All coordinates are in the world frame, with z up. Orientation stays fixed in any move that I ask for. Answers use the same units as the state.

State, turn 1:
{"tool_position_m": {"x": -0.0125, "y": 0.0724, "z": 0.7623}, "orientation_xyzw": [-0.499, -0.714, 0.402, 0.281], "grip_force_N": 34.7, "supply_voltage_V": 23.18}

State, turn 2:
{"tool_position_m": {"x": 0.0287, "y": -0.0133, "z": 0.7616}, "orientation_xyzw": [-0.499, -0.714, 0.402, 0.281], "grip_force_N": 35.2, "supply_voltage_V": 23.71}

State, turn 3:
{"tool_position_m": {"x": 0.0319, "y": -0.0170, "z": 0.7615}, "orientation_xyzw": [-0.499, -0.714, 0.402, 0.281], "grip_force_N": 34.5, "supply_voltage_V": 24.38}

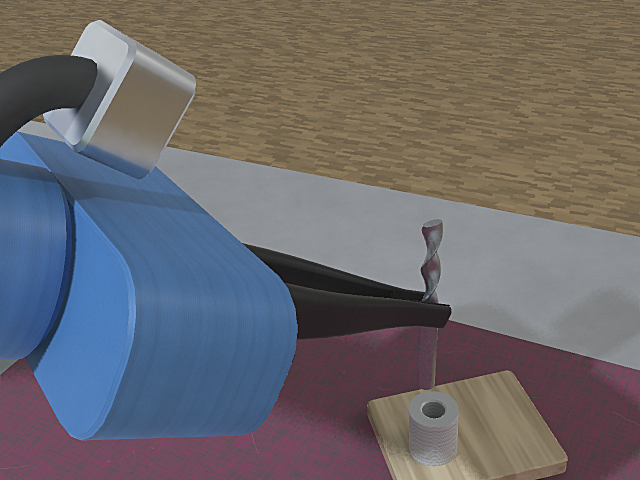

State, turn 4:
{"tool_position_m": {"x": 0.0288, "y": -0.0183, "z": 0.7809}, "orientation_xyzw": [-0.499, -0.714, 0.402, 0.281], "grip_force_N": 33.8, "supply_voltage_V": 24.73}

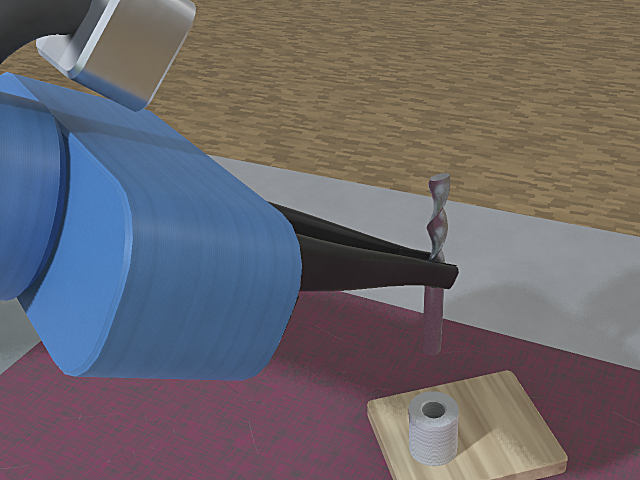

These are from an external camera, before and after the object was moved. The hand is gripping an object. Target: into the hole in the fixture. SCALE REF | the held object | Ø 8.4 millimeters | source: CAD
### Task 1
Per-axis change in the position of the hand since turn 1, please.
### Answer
{"x": 0.0413, "y": -0.0907, "z": 0.0186}
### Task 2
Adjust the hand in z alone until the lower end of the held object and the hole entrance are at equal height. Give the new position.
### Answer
{"x": 0.0288, "y": -0.0183, "z": 0.7421}
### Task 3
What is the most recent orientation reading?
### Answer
[-0.499, -0.714, 0.402, 0.281]
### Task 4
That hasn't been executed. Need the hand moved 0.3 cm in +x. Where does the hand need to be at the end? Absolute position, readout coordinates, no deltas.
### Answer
{"x": 0.0318, "y": -0.0183, "z": 0.7809}
